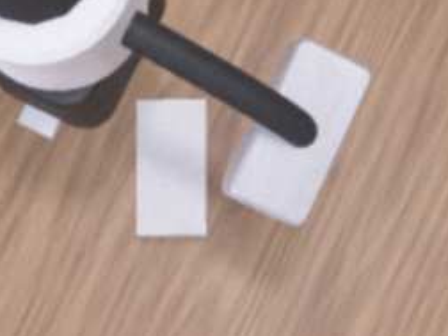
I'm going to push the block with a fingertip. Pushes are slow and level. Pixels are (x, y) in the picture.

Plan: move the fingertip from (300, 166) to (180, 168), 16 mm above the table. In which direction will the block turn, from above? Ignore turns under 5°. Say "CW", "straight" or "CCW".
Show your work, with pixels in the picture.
In the picture, it goes mostly left.
The center of mass is at (172, 169).
The push's line passes through the center of mass.
Pushing left, through the center of mass, slides it with almost no turn.
Answer: straight
